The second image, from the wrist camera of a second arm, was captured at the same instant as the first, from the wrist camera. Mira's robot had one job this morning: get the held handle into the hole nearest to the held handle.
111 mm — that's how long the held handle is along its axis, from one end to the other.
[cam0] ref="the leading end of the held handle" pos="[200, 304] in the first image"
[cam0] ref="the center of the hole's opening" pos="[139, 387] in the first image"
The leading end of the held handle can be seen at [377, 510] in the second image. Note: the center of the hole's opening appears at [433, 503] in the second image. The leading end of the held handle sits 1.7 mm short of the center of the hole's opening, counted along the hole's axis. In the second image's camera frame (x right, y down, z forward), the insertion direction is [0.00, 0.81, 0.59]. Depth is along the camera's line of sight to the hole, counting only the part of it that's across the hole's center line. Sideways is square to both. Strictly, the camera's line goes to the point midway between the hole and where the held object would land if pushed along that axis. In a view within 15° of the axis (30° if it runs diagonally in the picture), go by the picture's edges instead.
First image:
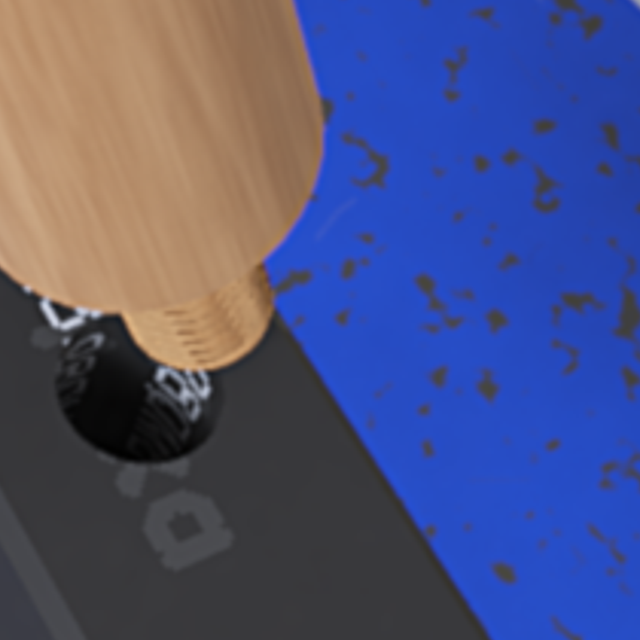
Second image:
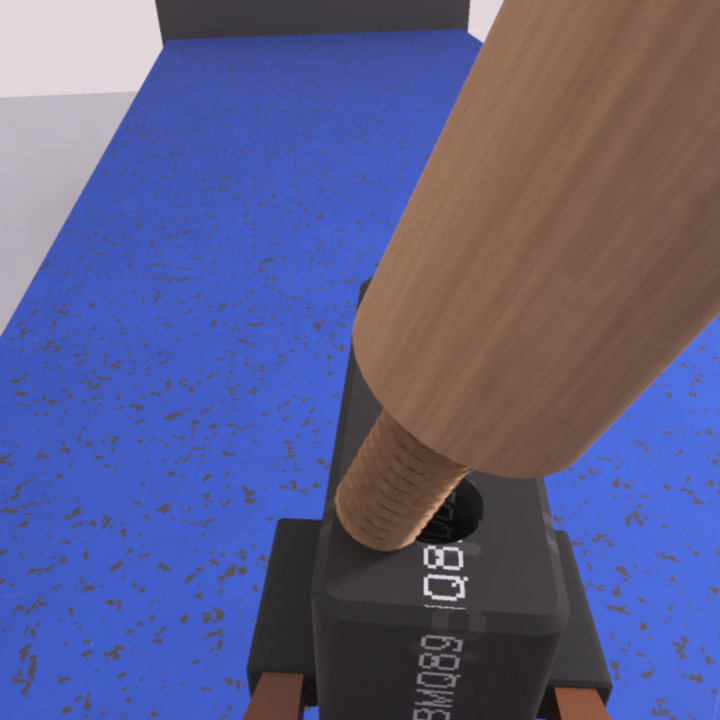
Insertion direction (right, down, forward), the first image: [-0.05, 0.51, 0.86]
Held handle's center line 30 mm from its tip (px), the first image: [113, 87]
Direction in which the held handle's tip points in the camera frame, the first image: [0.32, 0.45, 0.84]
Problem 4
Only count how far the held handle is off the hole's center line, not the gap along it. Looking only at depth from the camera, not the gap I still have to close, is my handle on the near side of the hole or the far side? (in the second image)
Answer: It's on the near side.
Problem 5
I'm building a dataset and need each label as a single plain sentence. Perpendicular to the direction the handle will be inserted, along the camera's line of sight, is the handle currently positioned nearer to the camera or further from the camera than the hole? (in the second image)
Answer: It is positioned nearer to the camera.
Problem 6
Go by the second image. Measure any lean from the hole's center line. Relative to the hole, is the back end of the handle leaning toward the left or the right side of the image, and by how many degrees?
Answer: Toward the right side, 20 degrees
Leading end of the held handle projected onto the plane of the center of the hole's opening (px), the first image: [194, 316]
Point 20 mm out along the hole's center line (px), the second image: [448, 356]
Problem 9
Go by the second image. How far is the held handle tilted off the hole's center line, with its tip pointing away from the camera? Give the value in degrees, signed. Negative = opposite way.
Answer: 7
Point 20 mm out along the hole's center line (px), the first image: [201, 238]
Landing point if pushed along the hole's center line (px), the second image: [377, 521]
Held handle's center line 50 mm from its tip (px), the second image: [697, 42]
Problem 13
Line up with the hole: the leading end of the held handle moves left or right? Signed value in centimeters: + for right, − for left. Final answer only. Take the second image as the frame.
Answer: 0.6
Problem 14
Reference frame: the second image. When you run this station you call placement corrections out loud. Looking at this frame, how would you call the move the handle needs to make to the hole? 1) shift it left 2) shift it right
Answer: 2
